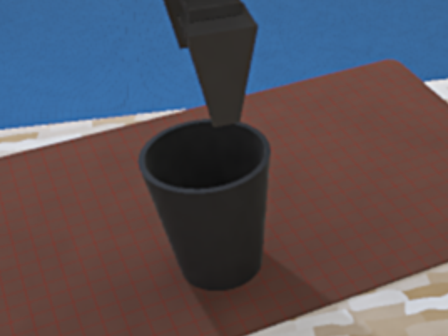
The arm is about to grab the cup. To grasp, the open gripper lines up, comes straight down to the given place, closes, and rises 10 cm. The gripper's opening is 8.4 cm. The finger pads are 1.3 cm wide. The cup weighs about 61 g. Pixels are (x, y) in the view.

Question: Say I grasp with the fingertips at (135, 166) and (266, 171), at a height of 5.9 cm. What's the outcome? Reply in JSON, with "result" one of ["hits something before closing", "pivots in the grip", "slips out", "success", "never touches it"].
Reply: {"result": "hits something before closing"}
